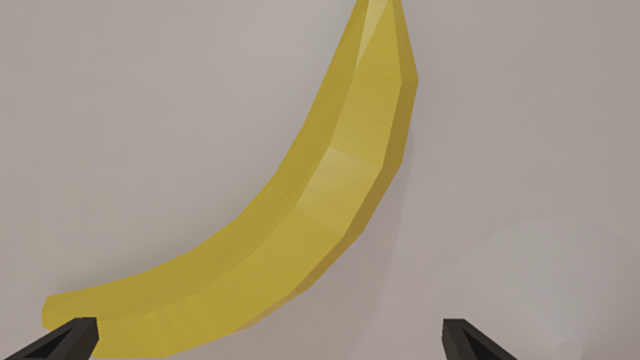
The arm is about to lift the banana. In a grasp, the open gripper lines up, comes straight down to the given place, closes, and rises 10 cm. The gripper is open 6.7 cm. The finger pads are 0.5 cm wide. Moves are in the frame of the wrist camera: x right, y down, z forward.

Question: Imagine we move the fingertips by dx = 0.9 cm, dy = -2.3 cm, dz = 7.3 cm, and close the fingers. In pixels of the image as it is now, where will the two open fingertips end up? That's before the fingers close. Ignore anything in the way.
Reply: (214, 197) and (424, 198)

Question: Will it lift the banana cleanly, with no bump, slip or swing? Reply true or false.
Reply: true

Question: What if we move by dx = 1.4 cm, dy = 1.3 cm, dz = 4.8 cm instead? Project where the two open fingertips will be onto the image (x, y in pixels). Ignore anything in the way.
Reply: (212, 333) and (455, 334)

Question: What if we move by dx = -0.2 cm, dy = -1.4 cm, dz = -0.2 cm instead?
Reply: (82, 256) and (431, 257)

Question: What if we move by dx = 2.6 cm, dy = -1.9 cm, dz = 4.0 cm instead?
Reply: (253, 216) and (508, 216)
